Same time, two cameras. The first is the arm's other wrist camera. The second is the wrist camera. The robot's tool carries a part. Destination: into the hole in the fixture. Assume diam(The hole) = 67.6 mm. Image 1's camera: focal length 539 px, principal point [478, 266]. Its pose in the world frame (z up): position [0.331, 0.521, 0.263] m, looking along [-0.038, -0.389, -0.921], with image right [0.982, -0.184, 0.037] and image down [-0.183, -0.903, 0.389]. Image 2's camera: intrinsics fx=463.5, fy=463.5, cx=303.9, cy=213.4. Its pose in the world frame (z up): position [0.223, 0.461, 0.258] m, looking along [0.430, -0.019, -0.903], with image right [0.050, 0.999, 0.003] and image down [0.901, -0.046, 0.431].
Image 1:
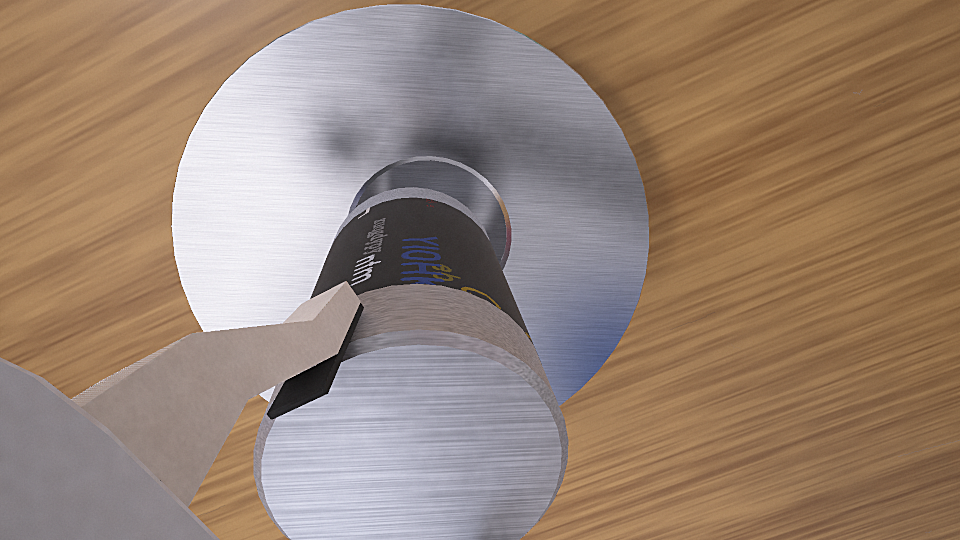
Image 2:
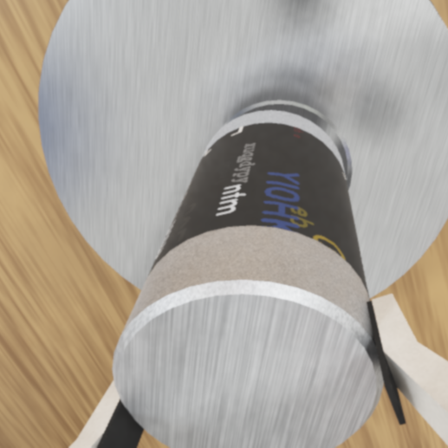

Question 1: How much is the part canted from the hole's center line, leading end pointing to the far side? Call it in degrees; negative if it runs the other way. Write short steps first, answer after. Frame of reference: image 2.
Leading end at [273, 178]
50 mm back along its center line: [266, 240]
If it were straight, that would be at [264, 229]
The difference has a component of 10.2 px to the far side
At about 2.5 px/mm, that's 10.2 / 2.5 = 4.1 mm
Its rear end leans asin(4.1 / 50) = 5° that way, so its leading end points to the near side
Final answer: -5

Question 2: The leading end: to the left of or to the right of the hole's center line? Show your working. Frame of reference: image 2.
Leading end at [273, 178], hole at [280, 172]
Gap along the axis ≈ 22.6 mm
Pushed straight in, it lands at [275, 161]
Its miss has a component of 6.1 px left
Scale that way ≈ 2.03 px/mm
Offset = 6.1 / 2.03 = 3.0 mm
Final answer: Left

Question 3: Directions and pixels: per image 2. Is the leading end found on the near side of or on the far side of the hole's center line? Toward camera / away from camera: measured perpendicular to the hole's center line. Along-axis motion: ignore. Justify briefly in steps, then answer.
Image 2: leading end at [273, 178], hole at [280, 172]
Image 1: leading end at [413, 264], hole at [429, 238]
Let g be the gap along the axis, d the offset away from image 2's camera, and s the offset to the right in image 2
s ≈ -3.0 mm
In image 2 it looks 2.9 mm out along the axis: 0.35 g + 0.94 d + 0.02 s = 2.9
In image 1 it looks 11.3 mm out along the axis: 0.34 g - 0.13 d - 0.93 s = 11.3
Solving: g = 23.0 mm, d = -5.4 mm
Final answer: Near side

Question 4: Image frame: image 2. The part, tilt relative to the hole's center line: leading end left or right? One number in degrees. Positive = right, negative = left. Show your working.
Leading end at [273, 178]
50 mm back along its center line: [266, 240]
If it were straight, that would be at [264, 229]
The difference has a component of 2.7 px right
At about 2.84 px/mm, that's 2.7 / 2.84 = 1.0 mm
Its rear end leans asin(1.0 / 50) = 1° that way, so its leading end points left
Final answer: -1
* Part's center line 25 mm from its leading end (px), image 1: [413, 290]
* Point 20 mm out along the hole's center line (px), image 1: [426, 255]
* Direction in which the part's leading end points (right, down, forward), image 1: [-0.12, -0.37, 0.92]
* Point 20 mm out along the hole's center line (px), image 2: [278, 188]
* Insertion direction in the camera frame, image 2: [0.00, -0.43, 0.90]
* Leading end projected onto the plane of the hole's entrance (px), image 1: [417, 244]

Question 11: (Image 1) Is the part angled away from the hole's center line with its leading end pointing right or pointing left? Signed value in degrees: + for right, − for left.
-4

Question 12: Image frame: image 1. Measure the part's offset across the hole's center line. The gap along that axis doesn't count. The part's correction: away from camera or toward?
Toward the camera.

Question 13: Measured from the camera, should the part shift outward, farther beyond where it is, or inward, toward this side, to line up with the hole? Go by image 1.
Inward

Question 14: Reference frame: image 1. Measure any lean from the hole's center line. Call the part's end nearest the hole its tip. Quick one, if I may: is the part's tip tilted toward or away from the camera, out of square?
Away

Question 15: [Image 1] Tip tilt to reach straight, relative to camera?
2° toward the camera.
